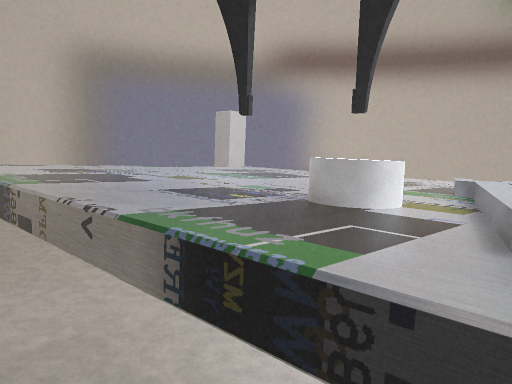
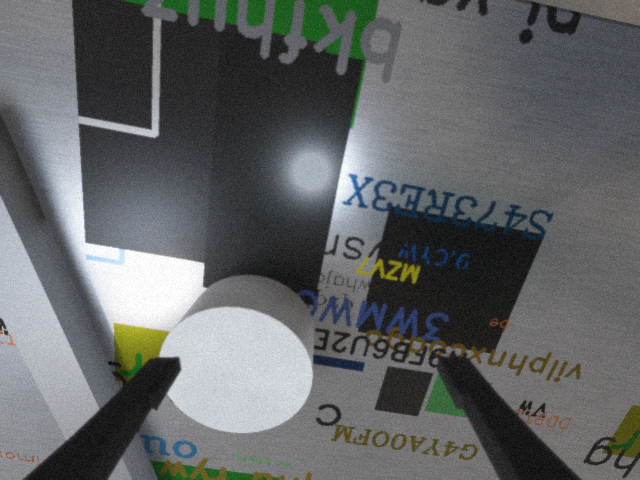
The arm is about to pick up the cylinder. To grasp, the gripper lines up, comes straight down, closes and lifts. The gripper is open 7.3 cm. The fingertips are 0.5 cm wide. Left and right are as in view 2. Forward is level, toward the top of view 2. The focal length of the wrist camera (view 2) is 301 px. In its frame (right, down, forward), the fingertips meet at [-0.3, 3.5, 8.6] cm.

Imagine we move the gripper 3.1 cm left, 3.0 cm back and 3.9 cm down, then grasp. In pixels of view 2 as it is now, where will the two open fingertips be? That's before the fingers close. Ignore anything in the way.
[159, 357] and [325, 357]

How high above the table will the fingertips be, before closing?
1.7 cm

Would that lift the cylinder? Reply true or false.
true

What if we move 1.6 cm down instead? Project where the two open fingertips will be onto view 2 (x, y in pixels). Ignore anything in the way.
[202, 329] and [419, 329]

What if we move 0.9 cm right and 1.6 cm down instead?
[230, 330] and [447, 329]

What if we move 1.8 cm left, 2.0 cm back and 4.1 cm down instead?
[187, 335] and [354, 334]
